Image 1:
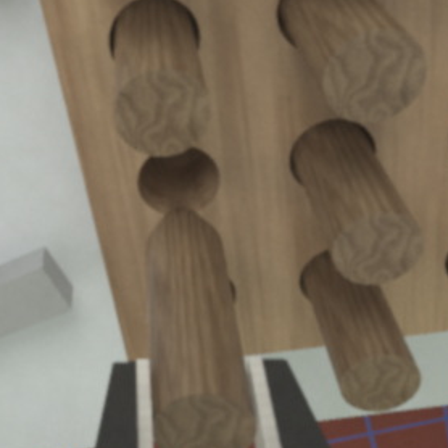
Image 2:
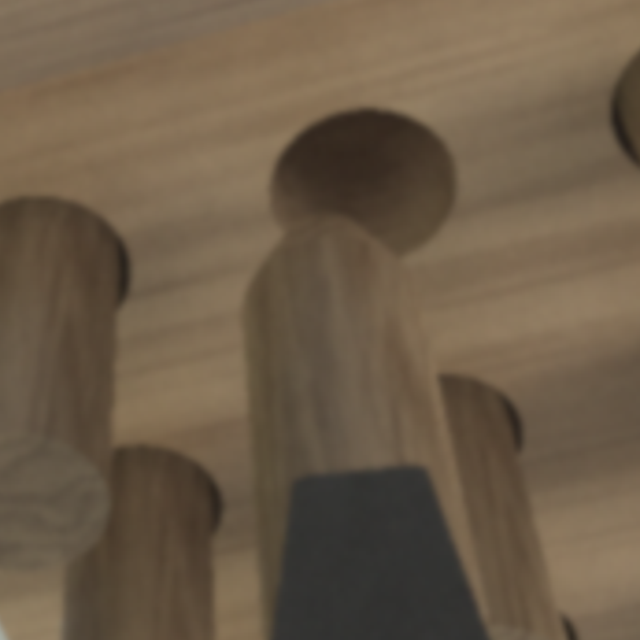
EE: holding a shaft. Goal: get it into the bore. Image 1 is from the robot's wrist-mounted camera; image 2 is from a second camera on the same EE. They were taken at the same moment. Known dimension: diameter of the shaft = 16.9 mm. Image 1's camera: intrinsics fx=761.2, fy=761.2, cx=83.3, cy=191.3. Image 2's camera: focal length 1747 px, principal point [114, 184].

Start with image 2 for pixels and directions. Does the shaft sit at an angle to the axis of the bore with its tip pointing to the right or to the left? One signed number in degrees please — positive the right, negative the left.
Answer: 0
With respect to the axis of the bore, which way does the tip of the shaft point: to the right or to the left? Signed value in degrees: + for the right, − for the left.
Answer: 0
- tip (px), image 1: [181, 223]
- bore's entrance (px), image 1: [178, 181]
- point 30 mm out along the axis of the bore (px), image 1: [187, 255]
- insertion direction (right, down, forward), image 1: [0.04, -0.52, 0.85]
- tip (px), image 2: [322, 250]
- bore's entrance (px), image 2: [363, 189]
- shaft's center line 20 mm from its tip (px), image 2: [339, 374]
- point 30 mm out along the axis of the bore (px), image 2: [395, 366]
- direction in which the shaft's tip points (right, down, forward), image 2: [0.03, -0.53, 0.85]
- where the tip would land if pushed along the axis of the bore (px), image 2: [315, 195]
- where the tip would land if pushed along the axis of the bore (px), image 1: [178, 199]
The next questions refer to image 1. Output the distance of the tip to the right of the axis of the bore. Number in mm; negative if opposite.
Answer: -0.6
